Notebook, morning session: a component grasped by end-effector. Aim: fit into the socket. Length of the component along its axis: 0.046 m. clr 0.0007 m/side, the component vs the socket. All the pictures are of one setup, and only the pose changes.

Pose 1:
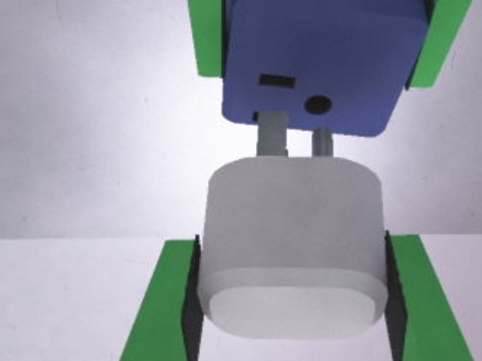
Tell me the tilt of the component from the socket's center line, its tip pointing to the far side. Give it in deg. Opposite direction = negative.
0
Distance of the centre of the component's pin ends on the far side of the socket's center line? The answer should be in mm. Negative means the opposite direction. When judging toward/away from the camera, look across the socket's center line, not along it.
-3.2
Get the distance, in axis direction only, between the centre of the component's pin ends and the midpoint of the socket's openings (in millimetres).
11.9 mm

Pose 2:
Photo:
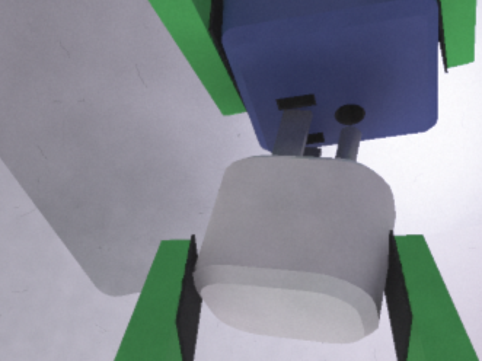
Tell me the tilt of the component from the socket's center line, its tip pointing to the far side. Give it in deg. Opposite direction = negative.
-1
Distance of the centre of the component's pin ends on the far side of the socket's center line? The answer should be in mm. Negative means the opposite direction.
1.9
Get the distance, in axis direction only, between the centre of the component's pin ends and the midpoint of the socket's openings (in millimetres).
2.0 mm
